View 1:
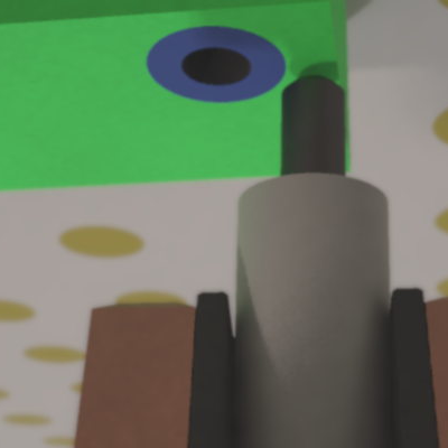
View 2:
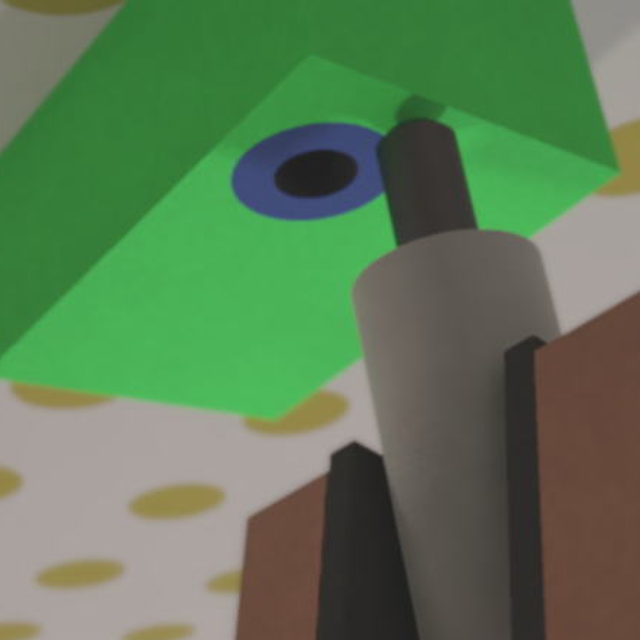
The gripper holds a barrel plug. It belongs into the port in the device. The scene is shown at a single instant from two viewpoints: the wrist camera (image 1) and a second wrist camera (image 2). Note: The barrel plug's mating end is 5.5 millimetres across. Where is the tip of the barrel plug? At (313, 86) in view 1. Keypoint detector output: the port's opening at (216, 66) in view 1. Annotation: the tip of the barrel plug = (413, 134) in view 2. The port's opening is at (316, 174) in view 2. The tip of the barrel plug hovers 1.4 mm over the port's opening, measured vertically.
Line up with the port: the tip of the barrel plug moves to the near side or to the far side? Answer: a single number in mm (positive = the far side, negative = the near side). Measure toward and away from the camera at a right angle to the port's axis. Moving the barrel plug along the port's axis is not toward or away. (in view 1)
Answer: -0.8

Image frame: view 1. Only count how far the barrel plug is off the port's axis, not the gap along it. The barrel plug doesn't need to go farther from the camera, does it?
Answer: No, it doesn't.

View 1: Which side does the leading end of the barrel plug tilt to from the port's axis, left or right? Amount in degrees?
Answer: 1° right

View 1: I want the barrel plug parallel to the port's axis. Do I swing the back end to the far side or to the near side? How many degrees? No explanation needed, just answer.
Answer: 1° to the near side

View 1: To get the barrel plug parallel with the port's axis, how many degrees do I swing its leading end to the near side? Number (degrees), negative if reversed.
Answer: -1

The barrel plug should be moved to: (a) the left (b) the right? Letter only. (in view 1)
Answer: a
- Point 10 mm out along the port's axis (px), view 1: (214, 173)
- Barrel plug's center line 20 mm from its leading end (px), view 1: (312, 309)
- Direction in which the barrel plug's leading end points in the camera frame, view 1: [0.01, -0.96, 0.29]
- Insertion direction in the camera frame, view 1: [-0.01, -0.95, 0.31]
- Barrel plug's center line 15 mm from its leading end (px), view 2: (459, 335)
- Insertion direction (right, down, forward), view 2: [-0.20, -0.91, 0.37]
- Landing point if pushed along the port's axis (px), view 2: (409, 117)
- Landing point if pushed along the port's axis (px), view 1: (313, 72)
